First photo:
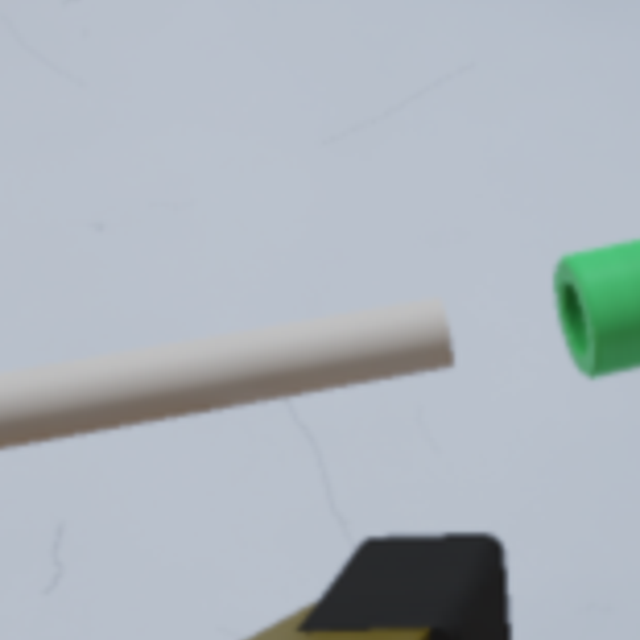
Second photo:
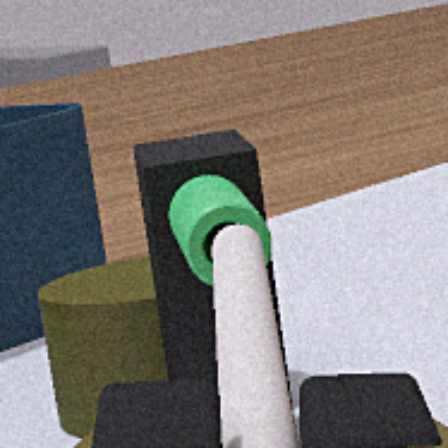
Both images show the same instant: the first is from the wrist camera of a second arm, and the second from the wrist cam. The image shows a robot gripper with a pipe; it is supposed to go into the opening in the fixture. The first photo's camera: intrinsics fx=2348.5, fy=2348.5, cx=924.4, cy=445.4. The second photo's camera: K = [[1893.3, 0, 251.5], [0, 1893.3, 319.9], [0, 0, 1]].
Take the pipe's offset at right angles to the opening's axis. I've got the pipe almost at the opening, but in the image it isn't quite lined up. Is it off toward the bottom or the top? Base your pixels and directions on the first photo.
top

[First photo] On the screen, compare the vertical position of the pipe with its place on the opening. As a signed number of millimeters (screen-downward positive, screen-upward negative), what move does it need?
+1.2 mm

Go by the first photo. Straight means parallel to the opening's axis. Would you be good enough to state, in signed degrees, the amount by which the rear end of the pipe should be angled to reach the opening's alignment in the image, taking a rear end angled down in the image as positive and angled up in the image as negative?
+2°

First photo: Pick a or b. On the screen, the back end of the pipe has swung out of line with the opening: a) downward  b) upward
b

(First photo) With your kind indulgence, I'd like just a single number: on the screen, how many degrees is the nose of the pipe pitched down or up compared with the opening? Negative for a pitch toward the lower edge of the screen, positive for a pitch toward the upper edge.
-2°

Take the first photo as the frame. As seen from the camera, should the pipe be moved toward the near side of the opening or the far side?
far

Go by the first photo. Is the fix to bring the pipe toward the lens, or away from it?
Away from the lens, 1.0 mm.

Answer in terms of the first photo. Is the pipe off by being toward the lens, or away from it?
Toward the lens, 1.0 mm.

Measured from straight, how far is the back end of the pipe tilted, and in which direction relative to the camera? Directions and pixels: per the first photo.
5°, away from the camera
